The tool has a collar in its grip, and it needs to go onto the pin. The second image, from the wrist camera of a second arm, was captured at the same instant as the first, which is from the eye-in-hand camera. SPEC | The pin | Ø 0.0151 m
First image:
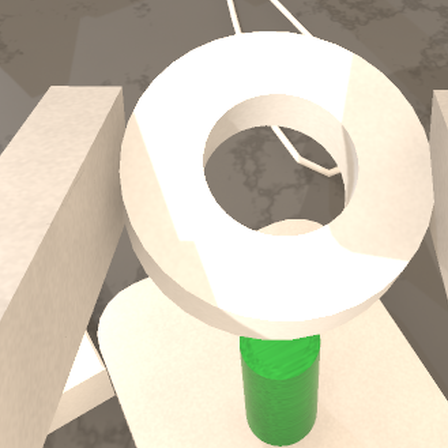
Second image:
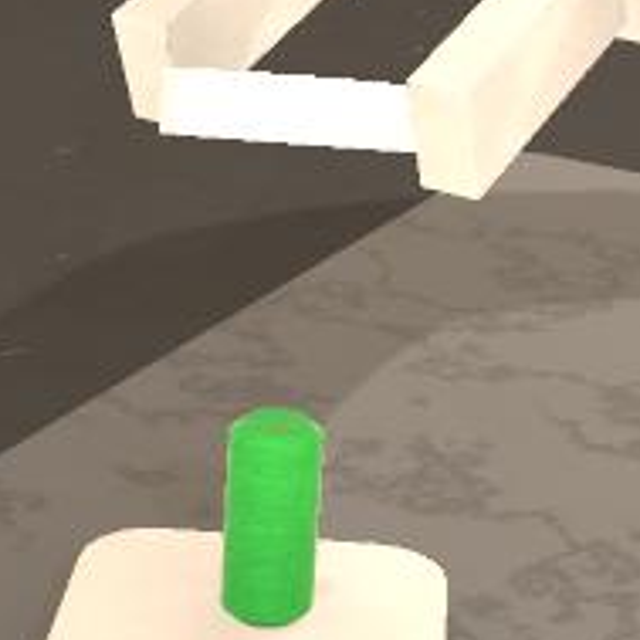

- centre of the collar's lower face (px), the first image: (273, 190)
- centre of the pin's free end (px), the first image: (279, 335)
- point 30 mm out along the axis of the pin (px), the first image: (277, 241)
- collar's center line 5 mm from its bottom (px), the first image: (277, 175)
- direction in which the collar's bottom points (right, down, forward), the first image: [-0.16, 0.52, 0.84]
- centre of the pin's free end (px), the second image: (277, 422)
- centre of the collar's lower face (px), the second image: (301, 143)
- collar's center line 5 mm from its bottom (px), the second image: (303, 110)
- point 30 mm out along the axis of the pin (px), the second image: (287, 243)
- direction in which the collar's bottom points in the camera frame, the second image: [-0.07, 0.99, 0.08]
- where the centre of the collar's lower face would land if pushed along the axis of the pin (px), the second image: (285, 419)
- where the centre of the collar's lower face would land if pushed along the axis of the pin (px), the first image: (277, 344)

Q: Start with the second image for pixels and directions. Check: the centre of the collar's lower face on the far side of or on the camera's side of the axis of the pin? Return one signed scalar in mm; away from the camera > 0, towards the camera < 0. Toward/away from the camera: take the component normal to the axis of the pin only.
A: 1.3

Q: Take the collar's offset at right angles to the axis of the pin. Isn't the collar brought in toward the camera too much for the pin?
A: No

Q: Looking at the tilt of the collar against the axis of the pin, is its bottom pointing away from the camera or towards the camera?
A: towards

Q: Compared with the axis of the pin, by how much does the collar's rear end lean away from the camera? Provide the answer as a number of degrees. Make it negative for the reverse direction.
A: 16

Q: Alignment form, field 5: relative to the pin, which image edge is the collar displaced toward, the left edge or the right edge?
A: Right edge

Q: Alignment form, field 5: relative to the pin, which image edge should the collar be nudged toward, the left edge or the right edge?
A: Left edge

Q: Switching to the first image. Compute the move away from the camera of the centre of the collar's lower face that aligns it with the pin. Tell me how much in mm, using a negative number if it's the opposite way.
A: 1.7

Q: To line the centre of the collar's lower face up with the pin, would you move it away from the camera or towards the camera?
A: away

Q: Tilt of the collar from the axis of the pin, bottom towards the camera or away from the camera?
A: away

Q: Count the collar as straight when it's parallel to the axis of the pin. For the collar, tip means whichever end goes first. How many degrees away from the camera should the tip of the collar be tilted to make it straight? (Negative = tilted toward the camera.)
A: -14°
